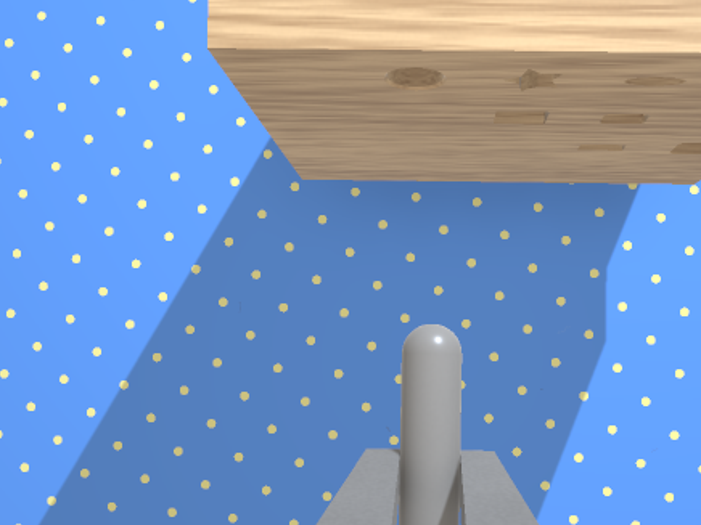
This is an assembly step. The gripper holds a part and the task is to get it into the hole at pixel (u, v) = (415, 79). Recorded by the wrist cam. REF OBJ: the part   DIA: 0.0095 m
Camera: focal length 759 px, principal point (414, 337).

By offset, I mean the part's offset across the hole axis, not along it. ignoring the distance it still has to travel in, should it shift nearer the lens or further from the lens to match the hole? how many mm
further from the lens, 8.5 mm

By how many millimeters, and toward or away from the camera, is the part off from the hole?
8.5 mm toward the camera.

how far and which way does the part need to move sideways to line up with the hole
3.5 mm left

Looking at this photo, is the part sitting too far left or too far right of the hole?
It's sitting too far right.

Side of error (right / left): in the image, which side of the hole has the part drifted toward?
Right
